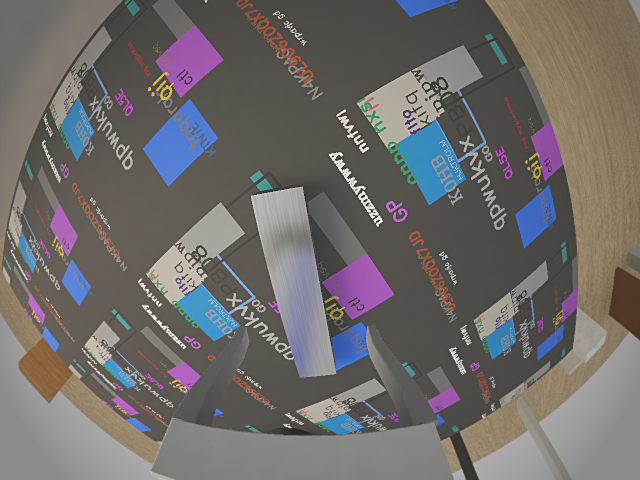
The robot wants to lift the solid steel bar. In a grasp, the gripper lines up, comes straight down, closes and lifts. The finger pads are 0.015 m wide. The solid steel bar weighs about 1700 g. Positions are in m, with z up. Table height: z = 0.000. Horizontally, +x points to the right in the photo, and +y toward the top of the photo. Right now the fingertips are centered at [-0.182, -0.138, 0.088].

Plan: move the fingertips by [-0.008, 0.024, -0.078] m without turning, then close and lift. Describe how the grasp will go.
It swings in the fingers, since they grip too far from its center of mass.

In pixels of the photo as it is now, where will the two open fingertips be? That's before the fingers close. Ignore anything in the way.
[255, 261] and [345, 260]

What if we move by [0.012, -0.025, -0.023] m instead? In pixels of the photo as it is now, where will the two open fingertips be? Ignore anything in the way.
[272, 339] and [373, 337]

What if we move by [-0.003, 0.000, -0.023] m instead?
[250, 316] and [357, 315]
